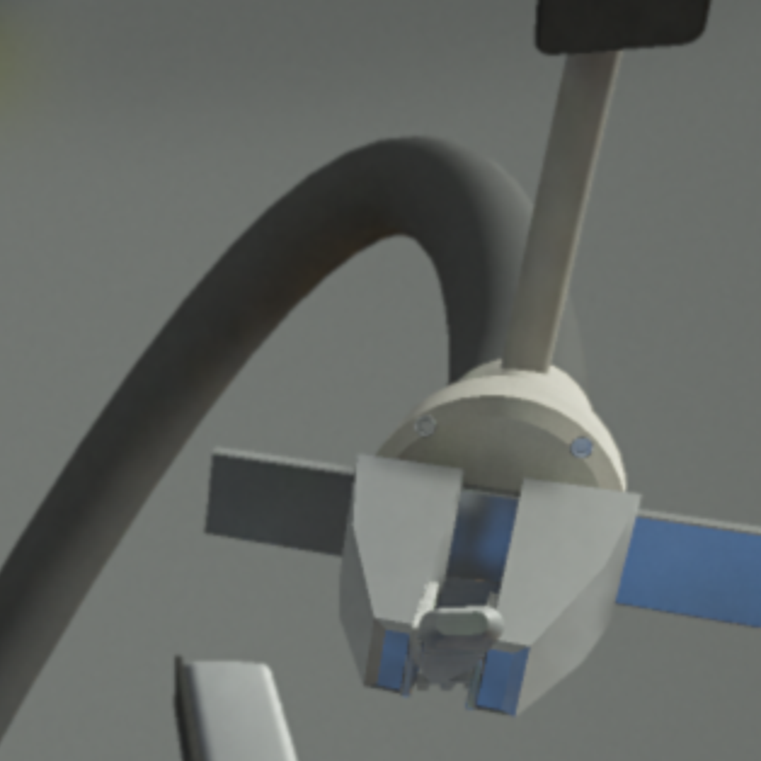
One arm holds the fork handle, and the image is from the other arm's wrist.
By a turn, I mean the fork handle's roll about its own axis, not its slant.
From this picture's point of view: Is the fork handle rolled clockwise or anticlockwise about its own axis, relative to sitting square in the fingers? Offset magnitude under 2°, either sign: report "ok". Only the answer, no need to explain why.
anticlockwise

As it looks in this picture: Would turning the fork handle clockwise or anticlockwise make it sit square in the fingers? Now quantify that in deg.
clockwise, 13.8°

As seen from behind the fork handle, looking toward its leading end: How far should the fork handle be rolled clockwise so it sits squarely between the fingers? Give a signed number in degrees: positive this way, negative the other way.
-13.8

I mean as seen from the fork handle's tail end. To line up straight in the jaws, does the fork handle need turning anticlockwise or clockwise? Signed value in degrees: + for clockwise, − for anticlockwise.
-13.8
